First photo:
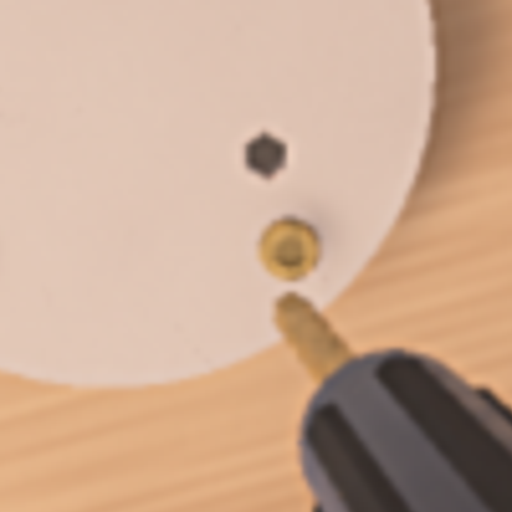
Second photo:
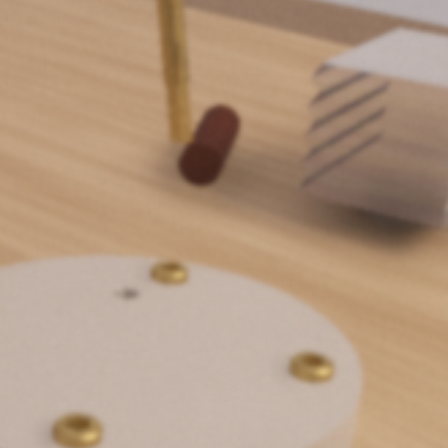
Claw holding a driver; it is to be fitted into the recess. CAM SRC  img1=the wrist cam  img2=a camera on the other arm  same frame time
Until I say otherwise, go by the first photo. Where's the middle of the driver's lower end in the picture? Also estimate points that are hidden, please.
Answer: (291, 311)
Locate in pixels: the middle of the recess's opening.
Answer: (266, 155)
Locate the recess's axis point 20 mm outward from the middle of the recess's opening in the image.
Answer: (266, 196)
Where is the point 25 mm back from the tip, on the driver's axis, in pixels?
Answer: (323, 353)
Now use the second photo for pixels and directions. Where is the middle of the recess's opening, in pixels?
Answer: (125, 292)
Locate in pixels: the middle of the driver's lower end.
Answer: (181, 140)
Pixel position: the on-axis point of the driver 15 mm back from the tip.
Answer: (174, 52)
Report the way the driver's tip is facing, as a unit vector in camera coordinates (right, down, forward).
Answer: [0.11, 0.91, 0.39]
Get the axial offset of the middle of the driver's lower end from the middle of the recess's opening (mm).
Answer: 25.5 mm
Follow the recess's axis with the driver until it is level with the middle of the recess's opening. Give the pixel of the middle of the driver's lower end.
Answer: (170, 277)
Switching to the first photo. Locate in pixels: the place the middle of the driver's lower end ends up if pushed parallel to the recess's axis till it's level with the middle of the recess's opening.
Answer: (288, 248)
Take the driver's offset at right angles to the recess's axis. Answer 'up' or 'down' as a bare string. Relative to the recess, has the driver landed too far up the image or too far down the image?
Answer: down
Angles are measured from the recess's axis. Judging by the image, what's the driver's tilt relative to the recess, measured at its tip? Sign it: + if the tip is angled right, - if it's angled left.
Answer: -6°
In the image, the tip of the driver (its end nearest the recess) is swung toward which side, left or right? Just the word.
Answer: left
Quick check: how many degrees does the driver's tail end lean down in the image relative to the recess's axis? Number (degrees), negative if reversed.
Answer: -7
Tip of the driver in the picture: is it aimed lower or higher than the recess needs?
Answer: lower
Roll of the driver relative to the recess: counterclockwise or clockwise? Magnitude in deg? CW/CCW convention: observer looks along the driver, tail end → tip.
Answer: Hard to tell from this view: probably between 20° clockwise and 11° counterclockwise. I'd look again from closer, or from another side.
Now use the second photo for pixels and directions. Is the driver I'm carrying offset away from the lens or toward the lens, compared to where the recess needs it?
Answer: It's offset away from the lens.
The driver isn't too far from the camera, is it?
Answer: Yes, it is.
